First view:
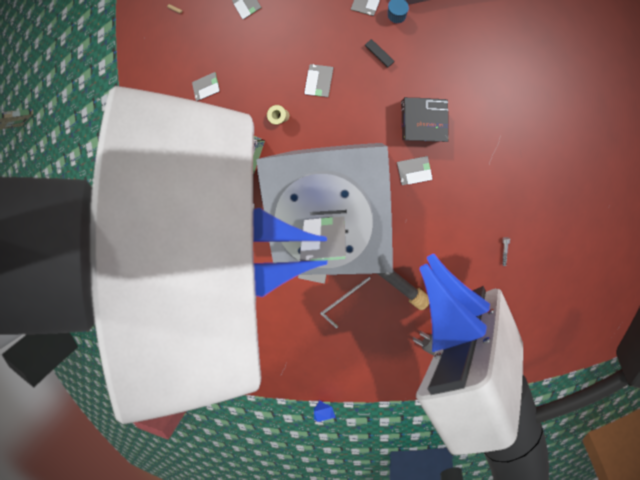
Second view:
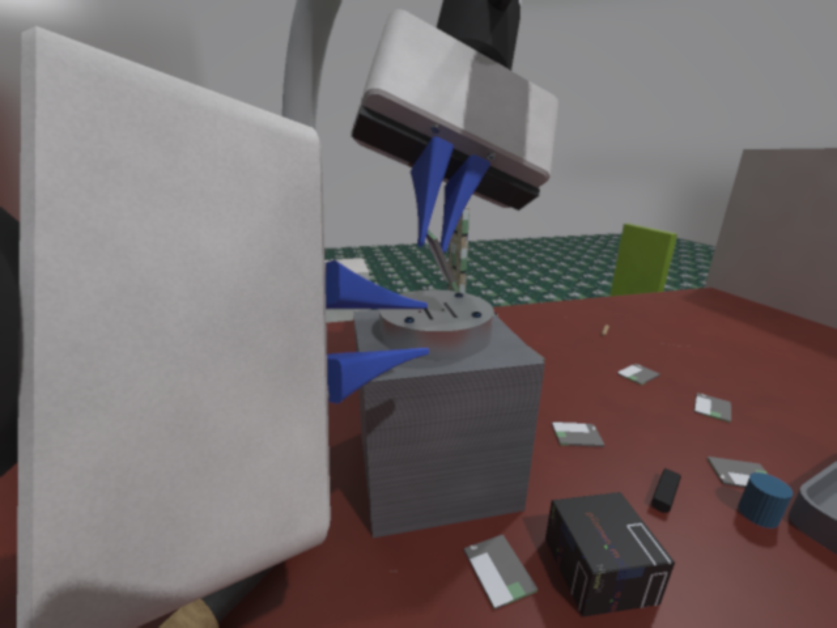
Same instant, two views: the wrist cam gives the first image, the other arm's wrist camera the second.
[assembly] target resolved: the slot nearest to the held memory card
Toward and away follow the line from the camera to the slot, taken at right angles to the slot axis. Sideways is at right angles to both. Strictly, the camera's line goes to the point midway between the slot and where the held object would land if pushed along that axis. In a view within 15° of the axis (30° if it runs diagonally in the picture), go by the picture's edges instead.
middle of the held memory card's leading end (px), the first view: [324, 219]
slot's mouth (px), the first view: [328, 212]
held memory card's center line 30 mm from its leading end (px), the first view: [322, 256]
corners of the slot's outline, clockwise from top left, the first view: [309, 211], [346, 209], [347, 213], [310, 215]
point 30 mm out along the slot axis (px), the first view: [320, 226]
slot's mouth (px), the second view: [449, 309]
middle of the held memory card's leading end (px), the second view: [450, 283]
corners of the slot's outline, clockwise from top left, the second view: [442, 302], [446, 302], [458, 317], [453, 317]
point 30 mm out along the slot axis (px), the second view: [451, 258]
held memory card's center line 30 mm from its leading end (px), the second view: [430, 236]
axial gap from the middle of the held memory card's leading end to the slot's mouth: 1.54 cm
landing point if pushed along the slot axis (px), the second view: [449, 309]
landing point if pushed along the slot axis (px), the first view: [328, 212]
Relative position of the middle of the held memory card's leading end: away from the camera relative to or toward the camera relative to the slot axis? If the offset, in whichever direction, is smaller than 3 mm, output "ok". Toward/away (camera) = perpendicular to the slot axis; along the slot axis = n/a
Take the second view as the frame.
ok
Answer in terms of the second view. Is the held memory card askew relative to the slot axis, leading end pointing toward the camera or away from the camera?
away
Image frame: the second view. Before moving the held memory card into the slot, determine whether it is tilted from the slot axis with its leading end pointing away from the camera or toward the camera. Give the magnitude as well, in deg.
away, 12°
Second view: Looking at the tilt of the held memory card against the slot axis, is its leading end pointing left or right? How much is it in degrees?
right, 22°
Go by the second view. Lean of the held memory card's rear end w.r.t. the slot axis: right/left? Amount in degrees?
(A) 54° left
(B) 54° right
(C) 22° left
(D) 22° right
C
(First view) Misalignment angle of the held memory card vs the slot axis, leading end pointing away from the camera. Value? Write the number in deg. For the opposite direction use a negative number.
-18
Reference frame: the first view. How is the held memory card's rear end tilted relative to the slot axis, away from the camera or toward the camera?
away
